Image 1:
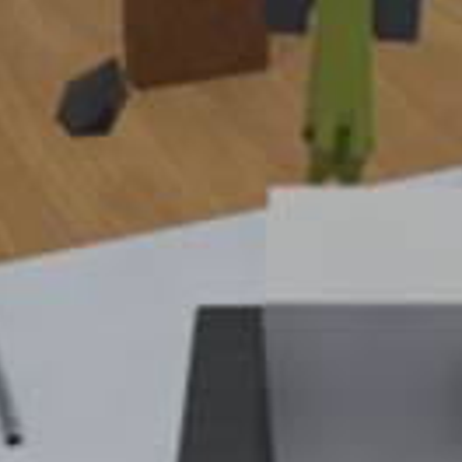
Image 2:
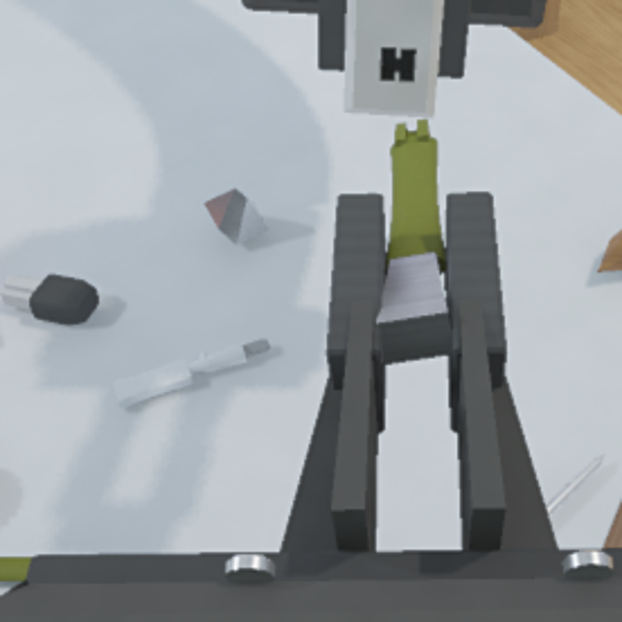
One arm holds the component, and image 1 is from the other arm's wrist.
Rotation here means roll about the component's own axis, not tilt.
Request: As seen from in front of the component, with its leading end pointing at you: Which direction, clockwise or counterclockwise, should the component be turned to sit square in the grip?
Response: Counterclockwise
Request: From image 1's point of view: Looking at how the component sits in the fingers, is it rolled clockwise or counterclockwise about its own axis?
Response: Clockwise
